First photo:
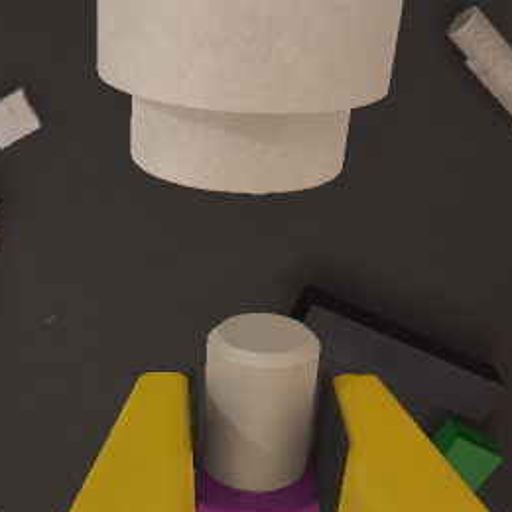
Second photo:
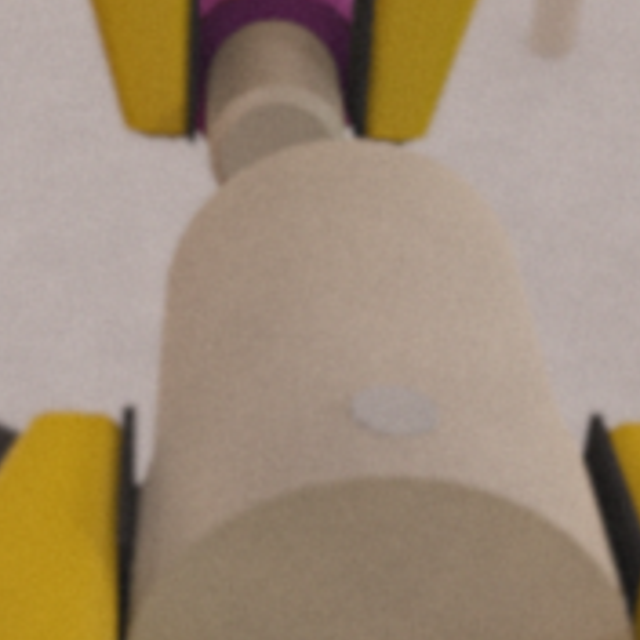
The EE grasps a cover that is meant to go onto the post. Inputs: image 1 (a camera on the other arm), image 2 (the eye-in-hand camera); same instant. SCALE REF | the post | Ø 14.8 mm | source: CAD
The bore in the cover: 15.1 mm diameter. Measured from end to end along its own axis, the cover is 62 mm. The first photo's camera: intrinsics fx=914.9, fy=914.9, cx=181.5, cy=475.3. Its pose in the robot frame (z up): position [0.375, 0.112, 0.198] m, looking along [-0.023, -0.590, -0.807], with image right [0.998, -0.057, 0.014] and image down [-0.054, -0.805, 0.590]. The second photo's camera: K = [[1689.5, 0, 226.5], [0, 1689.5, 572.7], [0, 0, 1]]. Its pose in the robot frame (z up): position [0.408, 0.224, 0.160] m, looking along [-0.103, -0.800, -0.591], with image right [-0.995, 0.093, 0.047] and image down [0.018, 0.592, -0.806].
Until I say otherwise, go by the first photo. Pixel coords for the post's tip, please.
(264, 332)
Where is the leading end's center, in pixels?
(236, 159)
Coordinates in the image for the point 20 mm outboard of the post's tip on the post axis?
(277, 178)
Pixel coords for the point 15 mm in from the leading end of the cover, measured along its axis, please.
(247, 18)
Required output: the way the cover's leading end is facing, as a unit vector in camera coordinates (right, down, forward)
[-0.04, 0.81, 0.58]
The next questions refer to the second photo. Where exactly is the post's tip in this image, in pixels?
(278, 157)
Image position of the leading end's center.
(337, 261)
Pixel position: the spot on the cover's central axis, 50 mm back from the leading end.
(367, 577)
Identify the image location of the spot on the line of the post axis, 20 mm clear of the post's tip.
(285, 244)
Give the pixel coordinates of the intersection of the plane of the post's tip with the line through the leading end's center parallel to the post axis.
(324, 165)
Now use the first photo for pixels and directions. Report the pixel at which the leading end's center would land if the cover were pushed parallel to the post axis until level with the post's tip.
(226, 329)
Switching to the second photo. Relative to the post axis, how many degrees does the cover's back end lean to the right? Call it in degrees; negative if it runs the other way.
-1
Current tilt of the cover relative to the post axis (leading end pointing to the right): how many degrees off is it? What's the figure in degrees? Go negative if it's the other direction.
+1
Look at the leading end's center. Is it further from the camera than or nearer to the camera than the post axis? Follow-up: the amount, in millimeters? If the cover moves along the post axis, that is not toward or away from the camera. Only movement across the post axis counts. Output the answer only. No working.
Further, 1.5 mm
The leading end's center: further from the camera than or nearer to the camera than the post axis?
Further
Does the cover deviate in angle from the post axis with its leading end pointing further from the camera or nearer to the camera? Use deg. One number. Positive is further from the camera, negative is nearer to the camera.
+1
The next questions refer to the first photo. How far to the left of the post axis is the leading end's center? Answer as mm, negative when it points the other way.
+5.0
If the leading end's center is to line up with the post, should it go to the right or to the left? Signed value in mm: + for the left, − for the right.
-5.0
